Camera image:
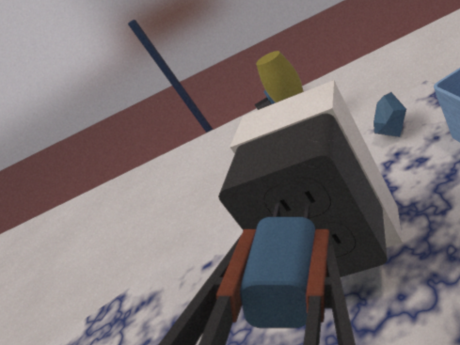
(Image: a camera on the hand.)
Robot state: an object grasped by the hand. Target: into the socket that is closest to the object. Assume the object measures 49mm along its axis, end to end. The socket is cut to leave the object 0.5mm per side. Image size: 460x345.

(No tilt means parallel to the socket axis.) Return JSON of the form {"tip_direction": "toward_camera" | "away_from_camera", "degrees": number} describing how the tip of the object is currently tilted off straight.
{"tip_direction": "away_from_camera", "degrees": 2}

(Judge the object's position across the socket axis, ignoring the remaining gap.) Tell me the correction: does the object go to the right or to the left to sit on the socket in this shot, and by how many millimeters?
To the right, 1.5 millimeters

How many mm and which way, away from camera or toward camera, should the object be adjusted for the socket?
5.7 mm away from the camera.

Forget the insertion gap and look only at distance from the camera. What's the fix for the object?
Move it away from the camera.

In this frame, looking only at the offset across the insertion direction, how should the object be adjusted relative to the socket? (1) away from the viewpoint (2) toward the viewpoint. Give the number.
1

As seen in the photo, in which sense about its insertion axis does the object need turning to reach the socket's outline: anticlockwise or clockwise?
anticlockwise
